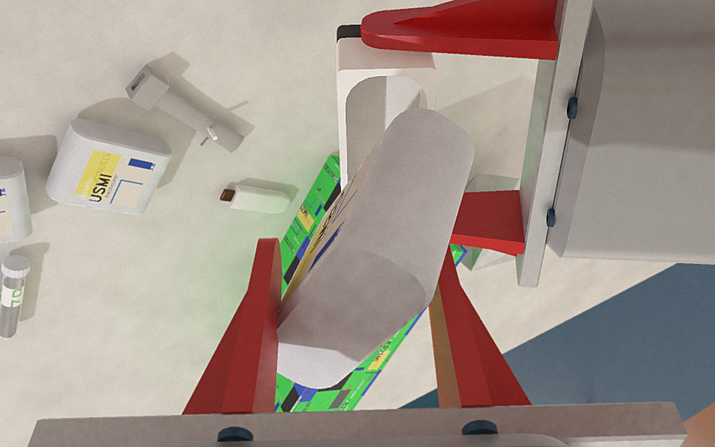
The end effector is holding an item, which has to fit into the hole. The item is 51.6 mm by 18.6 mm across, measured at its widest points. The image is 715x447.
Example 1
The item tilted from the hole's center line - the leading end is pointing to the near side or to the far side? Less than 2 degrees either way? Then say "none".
none

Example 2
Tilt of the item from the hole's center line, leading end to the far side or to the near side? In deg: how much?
near side, 1 degree

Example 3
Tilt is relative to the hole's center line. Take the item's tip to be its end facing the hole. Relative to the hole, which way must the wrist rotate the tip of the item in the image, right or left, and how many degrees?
Left, 19 degrees

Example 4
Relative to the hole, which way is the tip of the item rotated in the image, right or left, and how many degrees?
Right, 19 degrees

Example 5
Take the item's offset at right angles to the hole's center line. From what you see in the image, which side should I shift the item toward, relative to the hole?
The left

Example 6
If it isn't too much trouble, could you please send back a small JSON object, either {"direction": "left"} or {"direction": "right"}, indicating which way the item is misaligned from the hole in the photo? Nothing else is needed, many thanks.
{"direction": "right"}

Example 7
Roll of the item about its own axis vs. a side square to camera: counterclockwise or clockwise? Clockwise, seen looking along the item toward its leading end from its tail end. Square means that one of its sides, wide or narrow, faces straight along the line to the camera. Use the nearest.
clockwise

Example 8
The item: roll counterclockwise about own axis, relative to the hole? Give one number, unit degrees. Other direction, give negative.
-28

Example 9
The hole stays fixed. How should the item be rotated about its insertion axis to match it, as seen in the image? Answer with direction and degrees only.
counterclockwise 28 degrees

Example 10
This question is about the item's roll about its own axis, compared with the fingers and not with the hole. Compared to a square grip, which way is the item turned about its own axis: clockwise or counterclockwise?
clockwise

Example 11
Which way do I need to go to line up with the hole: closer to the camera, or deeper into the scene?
Deeper into the scene.

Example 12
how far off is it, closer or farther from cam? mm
closer, 6.7 mm

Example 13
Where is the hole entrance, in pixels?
(385, 167)

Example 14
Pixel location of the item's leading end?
(390, 191)

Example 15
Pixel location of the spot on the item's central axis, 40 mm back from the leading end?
(333, 328)

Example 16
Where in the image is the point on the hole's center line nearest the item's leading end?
(389, 213)

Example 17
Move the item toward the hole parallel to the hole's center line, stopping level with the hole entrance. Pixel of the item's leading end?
(386, 145)

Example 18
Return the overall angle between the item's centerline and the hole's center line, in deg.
19 degrees
